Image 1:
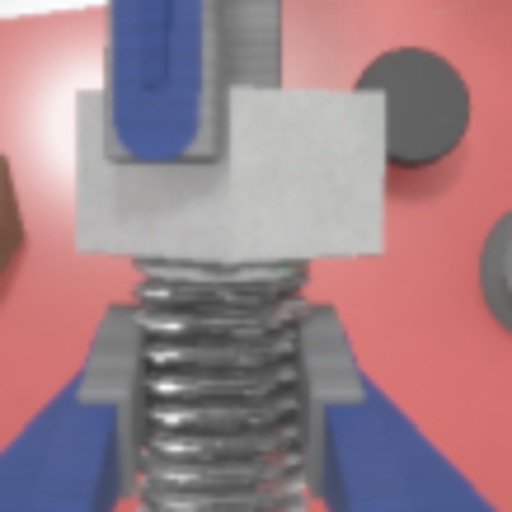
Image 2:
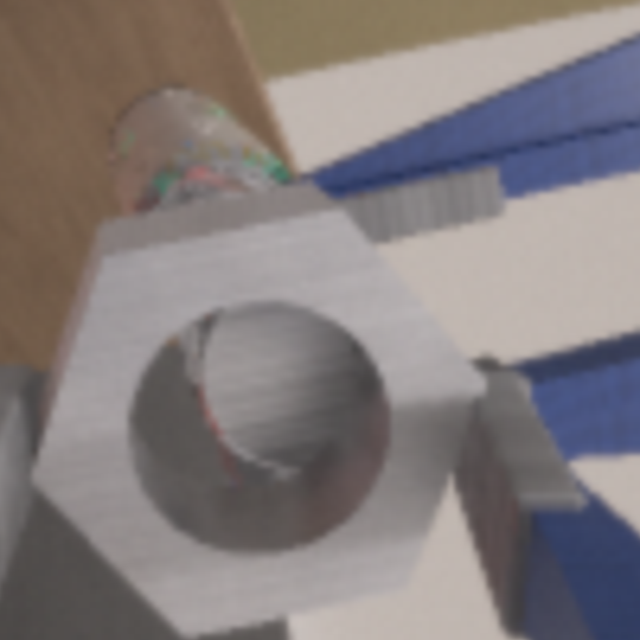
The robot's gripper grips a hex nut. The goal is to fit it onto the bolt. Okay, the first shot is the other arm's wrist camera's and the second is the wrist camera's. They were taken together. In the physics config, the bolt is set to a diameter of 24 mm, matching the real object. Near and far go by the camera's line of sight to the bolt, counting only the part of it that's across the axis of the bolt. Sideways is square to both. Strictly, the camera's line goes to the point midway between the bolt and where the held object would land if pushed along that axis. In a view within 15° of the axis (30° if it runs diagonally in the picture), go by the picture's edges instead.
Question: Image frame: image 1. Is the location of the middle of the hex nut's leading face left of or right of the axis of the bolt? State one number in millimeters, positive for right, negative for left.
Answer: 0.9

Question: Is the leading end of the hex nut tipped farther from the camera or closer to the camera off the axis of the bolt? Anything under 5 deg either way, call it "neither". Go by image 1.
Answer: neither

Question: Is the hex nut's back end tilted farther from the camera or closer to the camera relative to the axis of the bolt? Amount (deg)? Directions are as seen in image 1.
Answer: farther, 1 deg

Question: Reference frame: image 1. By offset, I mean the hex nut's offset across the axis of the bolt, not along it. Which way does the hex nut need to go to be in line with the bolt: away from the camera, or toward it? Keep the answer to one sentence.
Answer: It needs to go toward the camera.

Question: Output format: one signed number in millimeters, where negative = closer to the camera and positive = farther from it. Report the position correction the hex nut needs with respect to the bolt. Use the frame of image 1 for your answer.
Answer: -6.9

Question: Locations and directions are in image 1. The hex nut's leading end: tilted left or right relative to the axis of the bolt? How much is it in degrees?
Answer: left, 1 deg

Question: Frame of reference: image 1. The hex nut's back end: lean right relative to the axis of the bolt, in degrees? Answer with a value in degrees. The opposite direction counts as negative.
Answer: 1

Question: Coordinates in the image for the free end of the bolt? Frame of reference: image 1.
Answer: [220, 253]

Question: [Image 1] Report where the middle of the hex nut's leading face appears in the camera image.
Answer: [228, 244]

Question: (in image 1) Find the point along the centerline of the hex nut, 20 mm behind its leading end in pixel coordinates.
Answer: [229, 94]

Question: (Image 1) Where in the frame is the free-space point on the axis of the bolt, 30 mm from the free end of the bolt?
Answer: [220, 18]

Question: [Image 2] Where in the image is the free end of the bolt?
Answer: [303, 370]

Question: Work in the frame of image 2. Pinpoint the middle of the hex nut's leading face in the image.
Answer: [239, 376]

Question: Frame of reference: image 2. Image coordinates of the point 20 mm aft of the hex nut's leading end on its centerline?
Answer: [260, 429]

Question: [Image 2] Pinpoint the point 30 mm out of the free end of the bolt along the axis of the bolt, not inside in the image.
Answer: [353, 456]

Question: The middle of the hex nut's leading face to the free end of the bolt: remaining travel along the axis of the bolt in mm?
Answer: 0.5 mm

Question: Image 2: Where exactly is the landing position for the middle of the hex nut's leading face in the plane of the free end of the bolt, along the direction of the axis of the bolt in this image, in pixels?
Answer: [238, 375]

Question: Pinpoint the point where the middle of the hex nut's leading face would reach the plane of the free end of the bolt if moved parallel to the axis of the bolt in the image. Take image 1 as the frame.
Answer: [228, 247]
